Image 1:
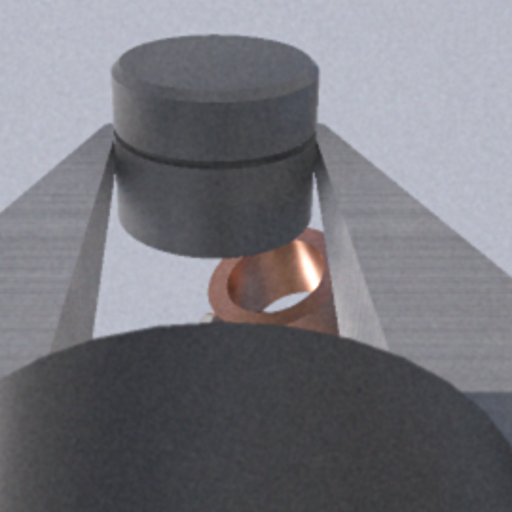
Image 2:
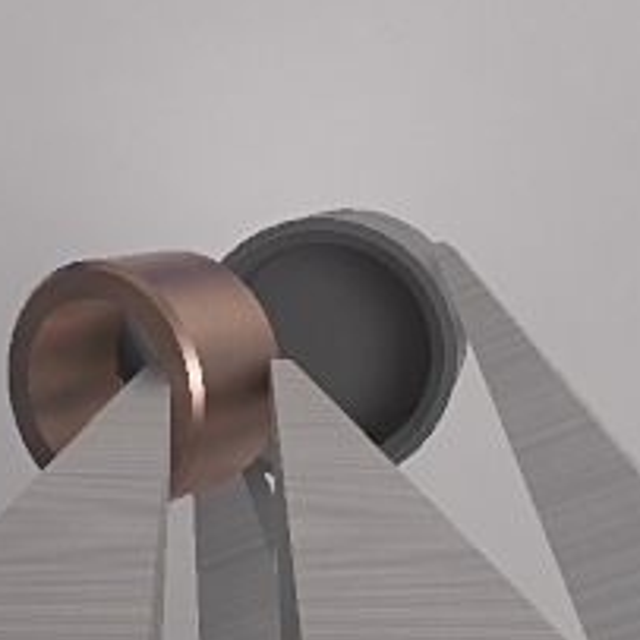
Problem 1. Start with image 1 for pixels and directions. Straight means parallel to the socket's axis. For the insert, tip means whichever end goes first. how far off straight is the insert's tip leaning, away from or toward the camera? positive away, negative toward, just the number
-10°
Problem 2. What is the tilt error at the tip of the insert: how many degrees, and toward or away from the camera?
10° toward the camera
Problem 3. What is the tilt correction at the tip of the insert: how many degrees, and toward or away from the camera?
10° away from the camera
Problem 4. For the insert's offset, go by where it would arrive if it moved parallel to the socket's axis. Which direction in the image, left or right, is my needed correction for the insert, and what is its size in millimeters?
Left, 14 mm
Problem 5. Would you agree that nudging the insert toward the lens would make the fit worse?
No
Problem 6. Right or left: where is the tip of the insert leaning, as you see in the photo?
left
